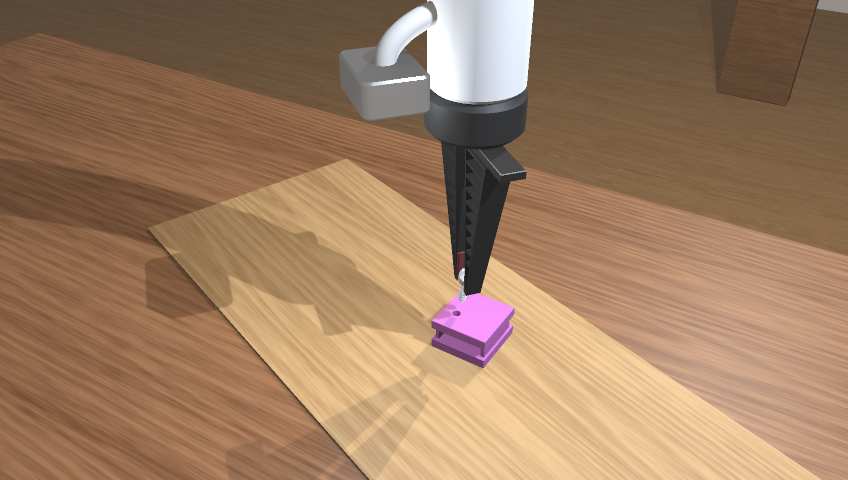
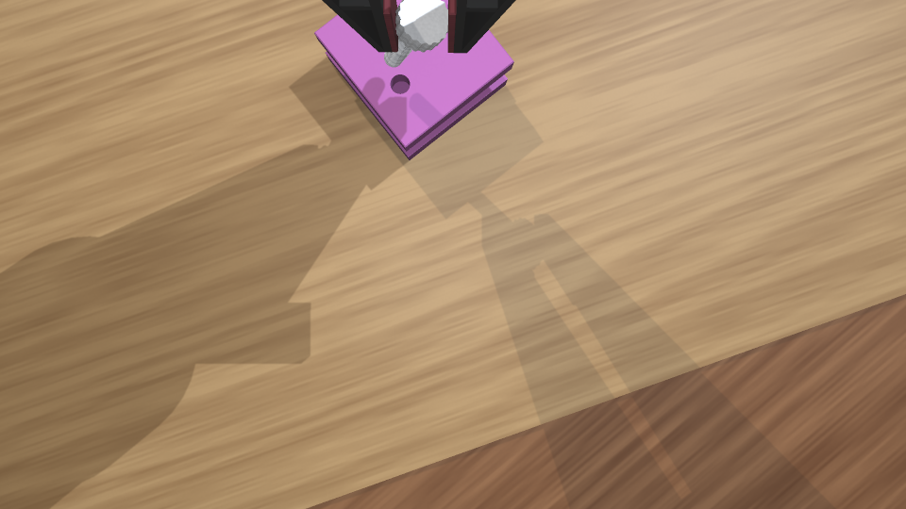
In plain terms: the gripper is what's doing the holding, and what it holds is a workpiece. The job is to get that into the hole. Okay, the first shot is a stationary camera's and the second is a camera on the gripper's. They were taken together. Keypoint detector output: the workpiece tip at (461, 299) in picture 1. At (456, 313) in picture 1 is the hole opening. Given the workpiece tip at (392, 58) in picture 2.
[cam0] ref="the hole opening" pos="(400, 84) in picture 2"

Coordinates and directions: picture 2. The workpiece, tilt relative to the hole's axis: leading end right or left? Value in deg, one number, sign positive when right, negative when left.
-19
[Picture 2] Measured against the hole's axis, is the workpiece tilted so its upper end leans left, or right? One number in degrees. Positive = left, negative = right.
-19
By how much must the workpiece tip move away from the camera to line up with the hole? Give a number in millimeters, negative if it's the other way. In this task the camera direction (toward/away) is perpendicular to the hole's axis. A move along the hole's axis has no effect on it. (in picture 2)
-4.7
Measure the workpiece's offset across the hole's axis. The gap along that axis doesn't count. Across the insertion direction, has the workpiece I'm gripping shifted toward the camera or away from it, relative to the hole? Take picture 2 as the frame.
It has shifted away from the camera.
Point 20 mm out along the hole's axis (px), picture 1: (457, 293)
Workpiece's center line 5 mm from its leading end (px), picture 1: (462, 295)
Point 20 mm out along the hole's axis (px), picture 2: (395, 64)
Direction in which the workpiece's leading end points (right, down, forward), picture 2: [-0.36, 0.00, 0.93]
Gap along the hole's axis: 12.2 mm
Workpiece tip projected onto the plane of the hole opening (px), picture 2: (395, 70)
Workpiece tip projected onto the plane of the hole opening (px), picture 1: (461, 311)
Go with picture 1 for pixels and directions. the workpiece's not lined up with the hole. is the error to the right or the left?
to the right
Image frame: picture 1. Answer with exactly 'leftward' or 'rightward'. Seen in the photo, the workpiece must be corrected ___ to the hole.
leftward
